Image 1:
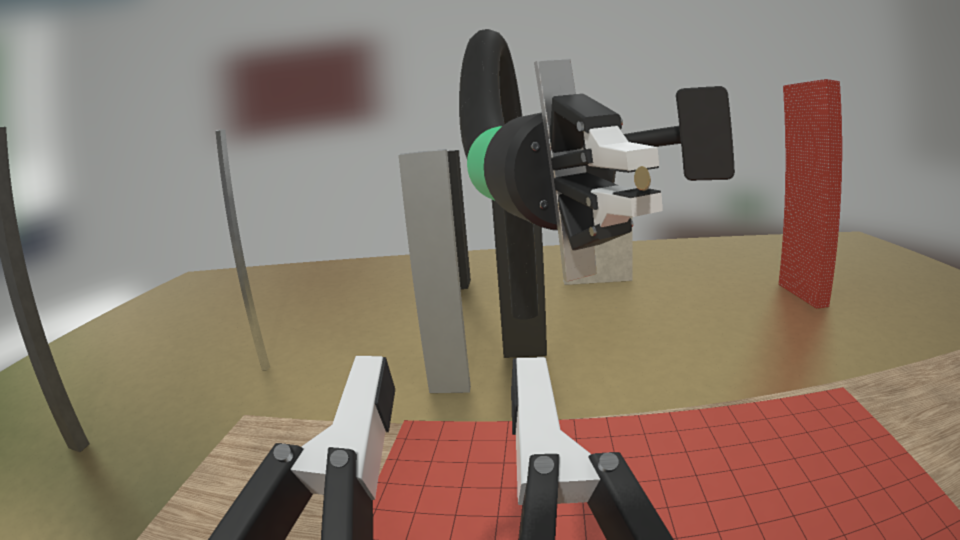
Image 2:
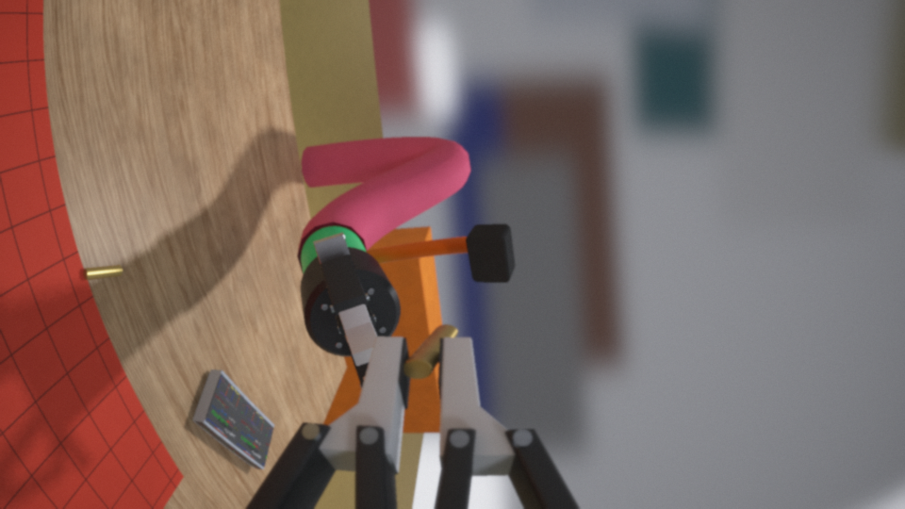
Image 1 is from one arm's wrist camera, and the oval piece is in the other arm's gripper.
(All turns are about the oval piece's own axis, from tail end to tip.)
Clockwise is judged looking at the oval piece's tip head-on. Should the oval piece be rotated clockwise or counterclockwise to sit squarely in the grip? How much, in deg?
counterclockwise, 8°

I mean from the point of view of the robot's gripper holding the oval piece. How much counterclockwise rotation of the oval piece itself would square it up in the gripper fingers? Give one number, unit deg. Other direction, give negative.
-8

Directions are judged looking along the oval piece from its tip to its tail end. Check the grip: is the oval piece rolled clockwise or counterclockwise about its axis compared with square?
clockwise

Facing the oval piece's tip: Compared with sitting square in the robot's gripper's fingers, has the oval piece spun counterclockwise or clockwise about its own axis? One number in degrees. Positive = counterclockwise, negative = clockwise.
-8
